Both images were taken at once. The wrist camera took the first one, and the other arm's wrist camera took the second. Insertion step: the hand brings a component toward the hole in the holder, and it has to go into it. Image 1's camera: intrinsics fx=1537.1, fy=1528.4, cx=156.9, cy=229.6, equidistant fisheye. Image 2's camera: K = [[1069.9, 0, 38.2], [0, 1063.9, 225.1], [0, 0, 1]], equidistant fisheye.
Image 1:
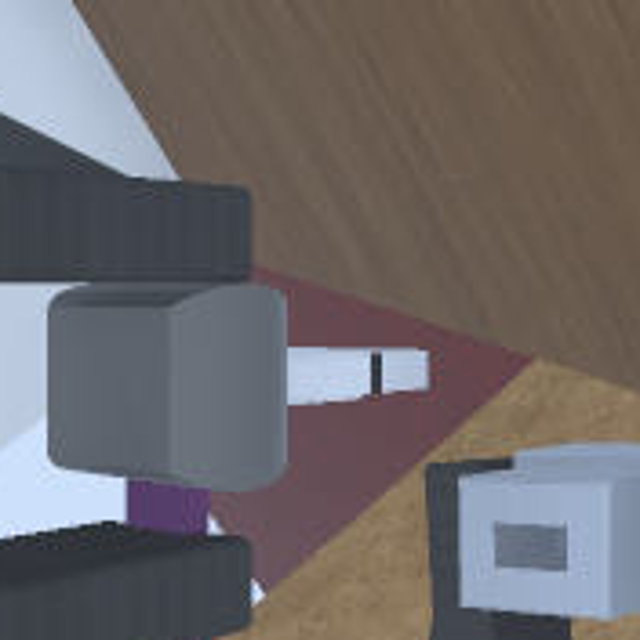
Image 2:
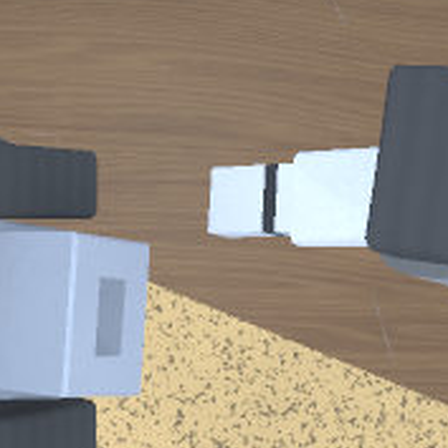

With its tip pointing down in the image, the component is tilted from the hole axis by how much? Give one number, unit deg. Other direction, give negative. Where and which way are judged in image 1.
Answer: -1

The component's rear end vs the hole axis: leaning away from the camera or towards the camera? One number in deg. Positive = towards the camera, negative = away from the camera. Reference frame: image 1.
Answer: -1

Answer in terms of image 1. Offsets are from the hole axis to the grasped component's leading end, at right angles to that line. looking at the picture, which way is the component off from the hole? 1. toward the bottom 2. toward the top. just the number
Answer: 2

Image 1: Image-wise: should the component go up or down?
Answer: Down

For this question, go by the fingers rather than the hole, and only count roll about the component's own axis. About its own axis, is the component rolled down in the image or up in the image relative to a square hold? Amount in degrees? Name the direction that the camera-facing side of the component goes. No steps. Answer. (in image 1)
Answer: 0°

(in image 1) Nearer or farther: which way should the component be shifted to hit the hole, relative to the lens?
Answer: Nearer

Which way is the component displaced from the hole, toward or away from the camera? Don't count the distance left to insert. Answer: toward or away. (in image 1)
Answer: away
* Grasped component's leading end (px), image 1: [398, 367]
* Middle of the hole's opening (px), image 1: [530, 547]
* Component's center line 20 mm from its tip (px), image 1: [251, 377]
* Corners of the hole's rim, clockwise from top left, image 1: [493, 522], [567, 526], [567, 572], [493, 566]
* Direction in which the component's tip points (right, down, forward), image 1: [0.73, 0.03, 0.68]
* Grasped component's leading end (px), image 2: [218, 203]
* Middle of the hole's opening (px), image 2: [110, 317]
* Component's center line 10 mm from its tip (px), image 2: [295, 199]
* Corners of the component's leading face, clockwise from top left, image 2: [211, 168], [229, 174], [225, 237], [207, 233]
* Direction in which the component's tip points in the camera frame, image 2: [-0.72, 0.02, 0.69]
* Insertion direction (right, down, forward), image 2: [-0.73, 0.01, 0.68]
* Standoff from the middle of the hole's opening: 1.2 mm
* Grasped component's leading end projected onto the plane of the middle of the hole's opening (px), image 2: [209, 203]
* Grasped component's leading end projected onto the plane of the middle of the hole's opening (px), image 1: [406, 367]
